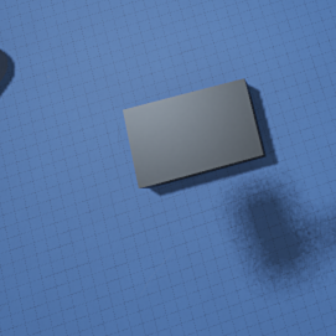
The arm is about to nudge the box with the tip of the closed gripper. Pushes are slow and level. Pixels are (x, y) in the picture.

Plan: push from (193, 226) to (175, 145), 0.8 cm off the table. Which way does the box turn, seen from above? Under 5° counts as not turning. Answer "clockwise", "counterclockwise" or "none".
clockwise
